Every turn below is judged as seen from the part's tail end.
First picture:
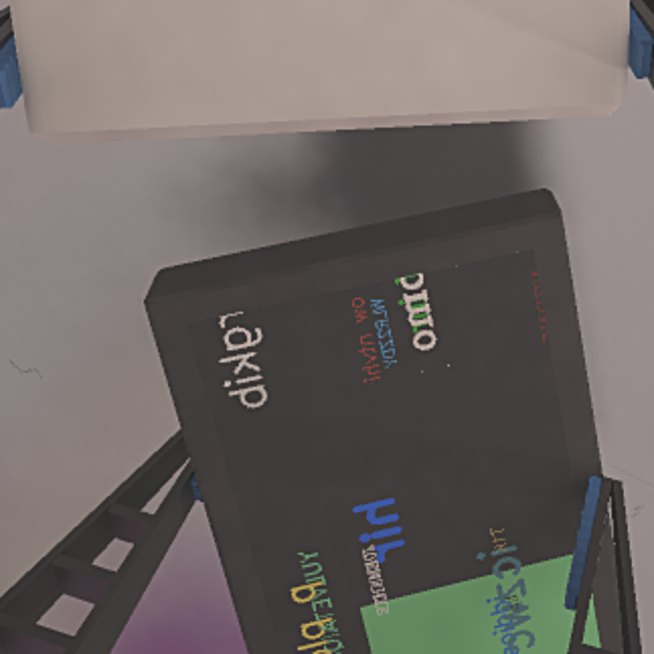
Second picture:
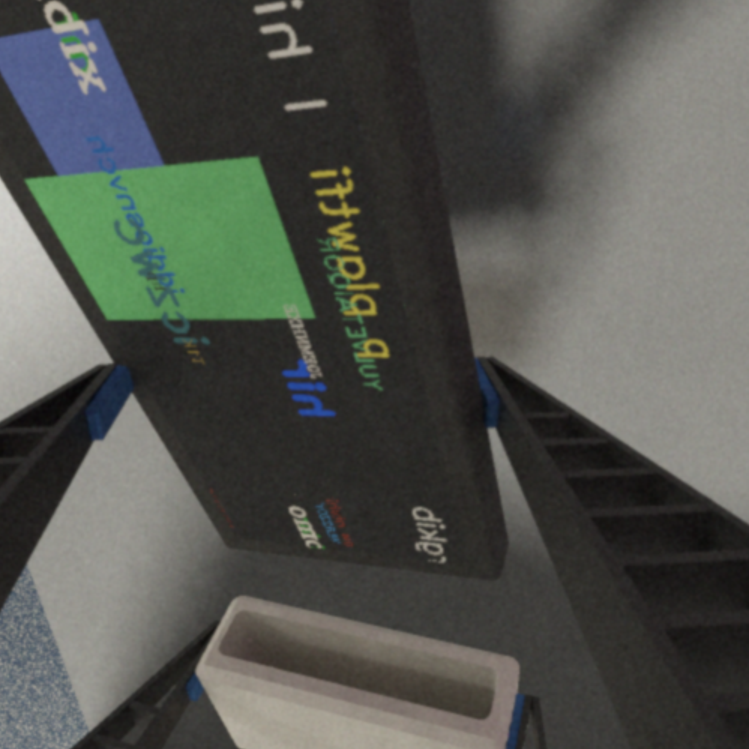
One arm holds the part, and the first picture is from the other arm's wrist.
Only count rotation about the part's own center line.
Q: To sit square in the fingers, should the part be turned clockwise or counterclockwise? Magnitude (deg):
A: 23° counterclockwise
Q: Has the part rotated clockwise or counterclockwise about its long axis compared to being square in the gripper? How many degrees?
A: 23° clockwise
